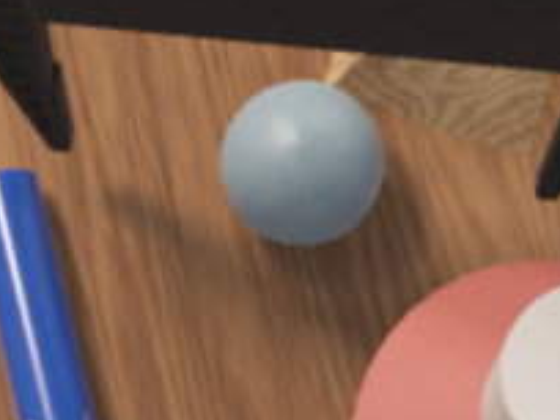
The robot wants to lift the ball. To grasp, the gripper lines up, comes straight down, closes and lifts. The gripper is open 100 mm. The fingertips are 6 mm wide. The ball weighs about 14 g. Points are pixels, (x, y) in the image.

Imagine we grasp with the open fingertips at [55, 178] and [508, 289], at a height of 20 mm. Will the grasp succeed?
No
